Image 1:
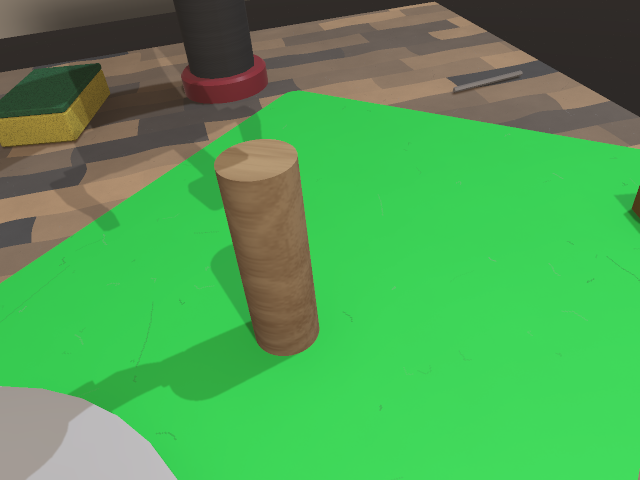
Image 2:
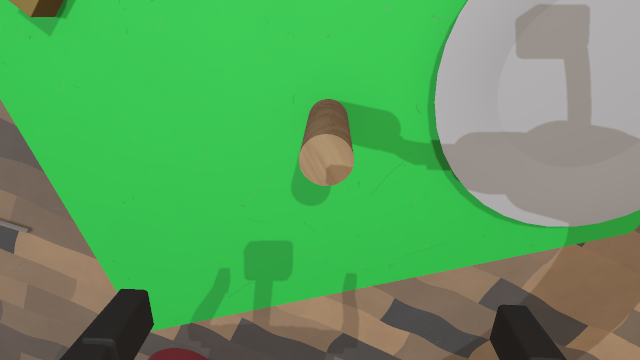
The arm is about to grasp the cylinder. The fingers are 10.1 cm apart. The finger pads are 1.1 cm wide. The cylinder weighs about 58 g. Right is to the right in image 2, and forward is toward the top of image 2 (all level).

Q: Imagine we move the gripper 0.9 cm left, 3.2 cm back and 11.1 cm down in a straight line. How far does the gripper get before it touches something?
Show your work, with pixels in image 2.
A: Path of the gripper's tip: (321, 315) to (310, 222)
Height above the table: 24.1 cm to 13.0 cm
Nothing is in the way.
Answer: All the way
